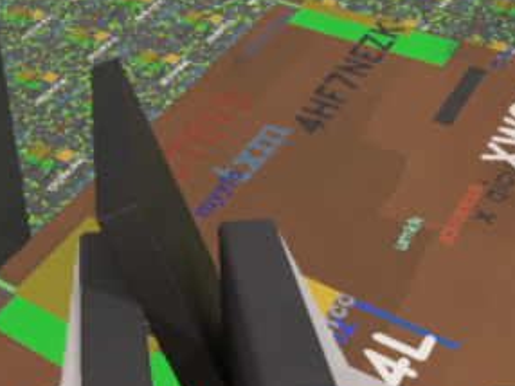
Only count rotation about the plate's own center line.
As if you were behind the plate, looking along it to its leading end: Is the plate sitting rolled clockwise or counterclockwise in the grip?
Counterclockwise
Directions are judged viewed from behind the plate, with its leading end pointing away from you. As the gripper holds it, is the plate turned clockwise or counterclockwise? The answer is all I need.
Counterclockwise
